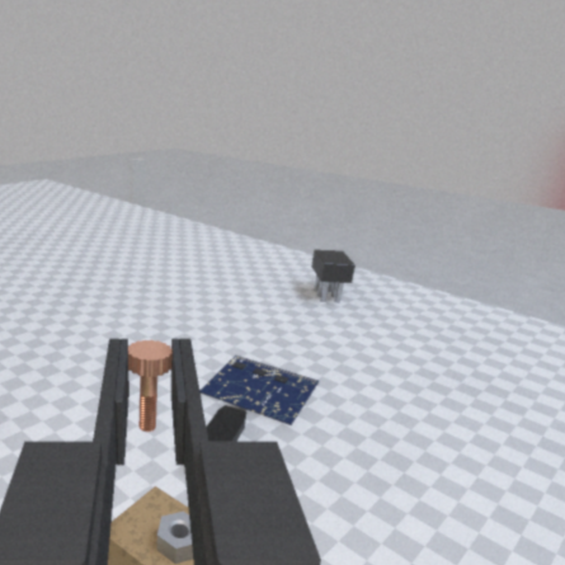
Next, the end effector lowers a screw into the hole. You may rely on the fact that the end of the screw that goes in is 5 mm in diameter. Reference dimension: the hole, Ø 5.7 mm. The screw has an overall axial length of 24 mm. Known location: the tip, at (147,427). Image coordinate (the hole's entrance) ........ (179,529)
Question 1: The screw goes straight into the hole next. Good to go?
Not yet. Swing the screw's rear end 2.4 deg to the near side, pivoting on its tip. Shift the screw 11.0 mm right and 0.9 mm to the near side. Then push it straight in.

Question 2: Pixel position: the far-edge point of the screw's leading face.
(147,422)

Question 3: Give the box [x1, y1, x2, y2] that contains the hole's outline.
[170, 521, 189, 536]

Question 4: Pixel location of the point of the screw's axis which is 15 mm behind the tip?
(148,380)

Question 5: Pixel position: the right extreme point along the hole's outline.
(189,529)

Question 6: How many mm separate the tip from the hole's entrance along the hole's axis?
37.6 mm

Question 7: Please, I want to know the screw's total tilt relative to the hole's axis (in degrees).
2.4
